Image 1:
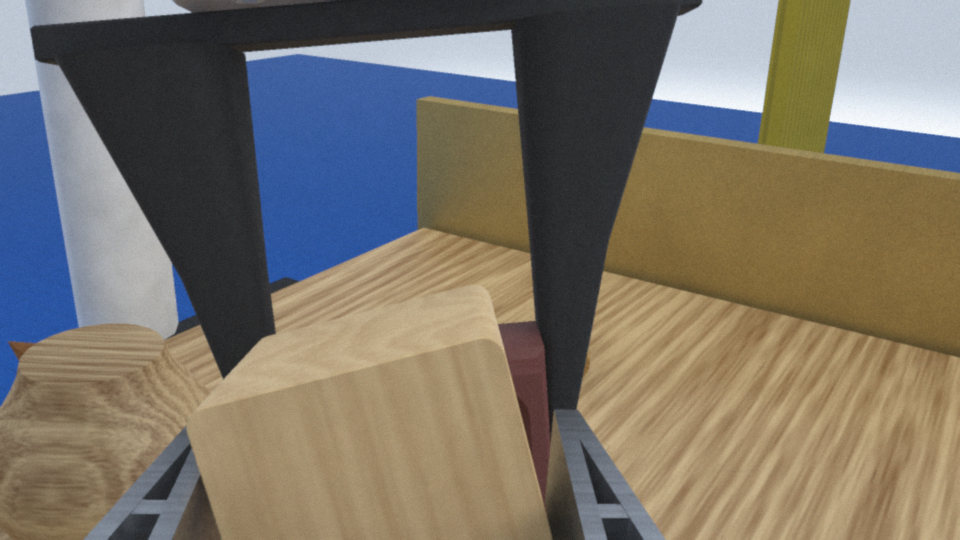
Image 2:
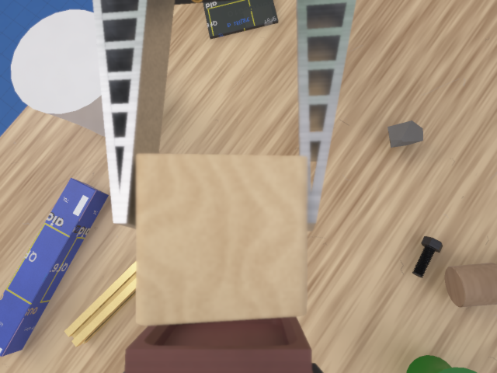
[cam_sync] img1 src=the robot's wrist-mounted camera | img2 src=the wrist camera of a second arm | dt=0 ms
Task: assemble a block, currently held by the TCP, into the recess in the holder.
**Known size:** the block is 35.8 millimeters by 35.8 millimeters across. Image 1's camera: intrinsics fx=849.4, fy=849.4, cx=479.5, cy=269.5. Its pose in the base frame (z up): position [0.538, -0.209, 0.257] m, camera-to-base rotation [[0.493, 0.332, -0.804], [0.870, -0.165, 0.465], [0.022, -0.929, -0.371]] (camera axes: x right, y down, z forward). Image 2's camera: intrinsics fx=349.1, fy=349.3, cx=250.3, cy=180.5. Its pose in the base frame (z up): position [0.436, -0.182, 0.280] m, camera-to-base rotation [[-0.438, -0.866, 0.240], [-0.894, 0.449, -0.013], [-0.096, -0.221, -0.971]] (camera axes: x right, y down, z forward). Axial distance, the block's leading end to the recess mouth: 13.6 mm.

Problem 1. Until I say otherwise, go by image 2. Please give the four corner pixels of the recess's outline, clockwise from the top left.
[178, 307], [279, 307], [291, 342], [148, 342]
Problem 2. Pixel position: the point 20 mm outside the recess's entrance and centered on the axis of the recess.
[225, 257]
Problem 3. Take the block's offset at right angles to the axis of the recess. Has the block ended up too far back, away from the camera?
No
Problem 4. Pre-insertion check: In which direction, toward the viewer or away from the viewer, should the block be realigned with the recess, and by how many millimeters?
Away from the viewer, 22.9 mm
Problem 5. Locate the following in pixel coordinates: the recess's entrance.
[225, 322]
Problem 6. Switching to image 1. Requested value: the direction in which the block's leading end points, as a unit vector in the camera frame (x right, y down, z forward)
[-0.04, -0.15, 0.99]
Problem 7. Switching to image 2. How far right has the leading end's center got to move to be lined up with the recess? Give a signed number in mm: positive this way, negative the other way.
1.7
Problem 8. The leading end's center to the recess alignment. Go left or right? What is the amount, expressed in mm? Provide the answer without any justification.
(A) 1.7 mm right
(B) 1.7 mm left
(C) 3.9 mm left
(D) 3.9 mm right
A
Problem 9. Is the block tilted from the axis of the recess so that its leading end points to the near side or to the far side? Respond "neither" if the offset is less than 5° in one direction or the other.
far side
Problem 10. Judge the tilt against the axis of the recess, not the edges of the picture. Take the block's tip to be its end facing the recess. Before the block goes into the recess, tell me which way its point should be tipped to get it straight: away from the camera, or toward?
Toward
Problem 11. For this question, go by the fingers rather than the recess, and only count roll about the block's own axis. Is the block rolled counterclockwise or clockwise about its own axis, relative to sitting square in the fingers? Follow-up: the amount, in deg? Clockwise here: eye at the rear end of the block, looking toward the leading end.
counterclockwise, 16°
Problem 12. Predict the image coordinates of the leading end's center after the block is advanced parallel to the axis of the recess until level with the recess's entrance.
[218, 349]
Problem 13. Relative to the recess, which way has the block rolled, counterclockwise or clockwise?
counterclockwise
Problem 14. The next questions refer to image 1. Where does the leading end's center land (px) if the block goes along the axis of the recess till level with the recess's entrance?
[403, 387]
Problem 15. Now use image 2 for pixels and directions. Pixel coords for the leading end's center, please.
[219, 292]
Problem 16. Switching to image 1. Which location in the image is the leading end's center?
[399, 422]
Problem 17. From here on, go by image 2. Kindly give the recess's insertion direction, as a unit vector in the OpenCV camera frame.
[0.00, 0.99, -0.11]
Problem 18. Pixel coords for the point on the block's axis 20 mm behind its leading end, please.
[219, 214]
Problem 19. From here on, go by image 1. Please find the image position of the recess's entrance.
[417, 509]
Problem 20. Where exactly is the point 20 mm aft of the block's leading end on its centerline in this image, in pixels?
[391, 474]
